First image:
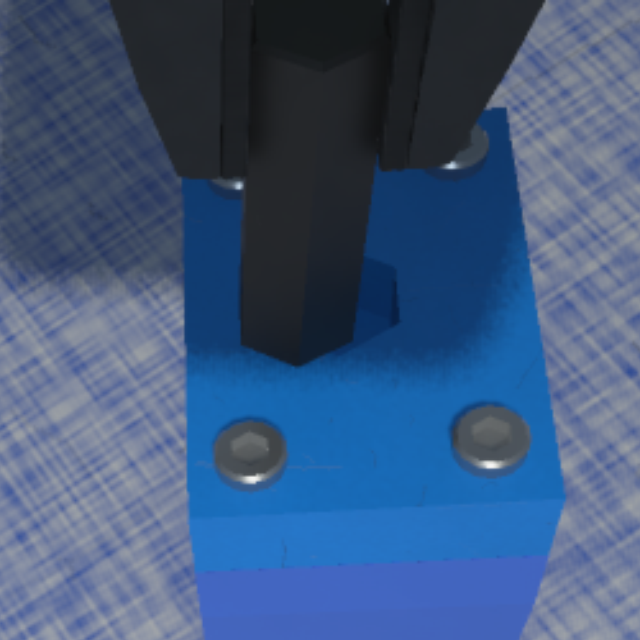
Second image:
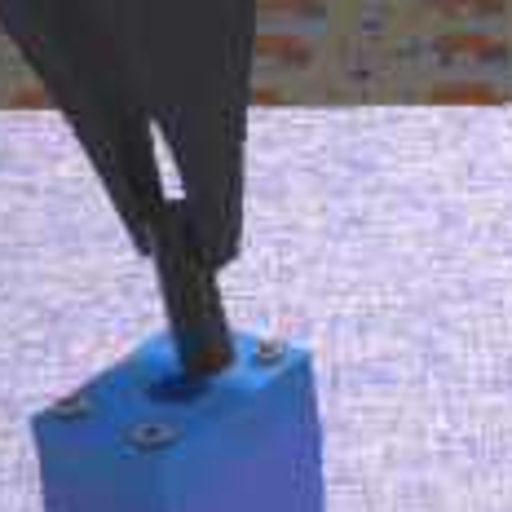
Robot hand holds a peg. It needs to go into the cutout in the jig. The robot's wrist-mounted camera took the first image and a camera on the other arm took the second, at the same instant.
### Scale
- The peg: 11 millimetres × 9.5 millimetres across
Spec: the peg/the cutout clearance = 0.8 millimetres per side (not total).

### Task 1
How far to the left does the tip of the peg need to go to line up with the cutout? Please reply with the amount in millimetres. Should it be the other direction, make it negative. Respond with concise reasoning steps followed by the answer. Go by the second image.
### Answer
Tip at [208, 365], cutout at [177, 388]
Gap along the axis ≈ 3.4 mm
Pushed straight in, it lands at [210, 381]
Its miss has a component of 33.7 px to the right
Scale that way ≈ 5.48 px/mm
Offset = 33.7 / 5.48 = 6.1 mm
Answer: 6.1
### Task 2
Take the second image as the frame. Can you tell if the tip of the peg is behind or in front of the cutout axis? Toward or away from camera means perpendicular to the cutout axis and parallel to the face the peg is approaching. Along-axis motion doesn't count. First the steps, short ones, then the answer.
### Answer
The second image: tip at [208, 365], cutout at [177, 388]
The first image: tip at [294, 322], cutout at [334, 299]
Let g be the gap along the axis, d the offset away from the second image's camera, and s the offset to the right in the second image
s ≈ 6.1 mm
In the second image it looks 3.4 mm out along the axis: 0.87 g + 0.49 d - 0.01 s = 3.4
In the first image it looks -1.9 mm out along the axis: 0.62 g - 0.51 d - 0.59 s = -1.9
Solving: g = 3.5 mm, d = 0.9 mm
Answer: Behind
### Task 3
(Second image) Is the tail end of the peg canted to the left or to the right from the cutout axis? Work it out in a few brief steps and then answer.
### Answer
Tip at [208, 365]
30 mm back along its center line: [172, 219]
If it were straight, that would be at [185, 217]
The difference has a component of 13.5 px to the left
At about 5.7 px/mm, that's 13.5 / 5.7 = 2.4 mm
Its tail end leans asin(2.4 / 30) = 5° that way, so its tip points to the right
Answer: Left
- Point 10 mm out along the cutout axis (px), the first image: [337, 224]
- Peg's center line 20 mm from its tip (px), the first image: [308, 146]
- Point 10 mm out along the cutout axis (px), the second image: [169, 340]
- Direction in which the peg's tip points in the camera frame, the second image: [0.18, 0.93, 0.32]
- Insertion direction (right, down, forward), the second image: [0.11, 0.94, 0.32]
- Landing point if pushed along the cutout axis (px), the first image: [294, 345]
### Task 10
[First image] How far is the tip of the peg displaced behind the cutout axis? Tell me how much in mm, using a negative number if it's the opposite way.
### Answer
-5.1
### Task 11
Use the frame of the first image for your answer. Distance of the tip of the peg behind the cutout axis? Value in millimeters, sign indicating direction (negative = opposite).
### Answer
-5.1
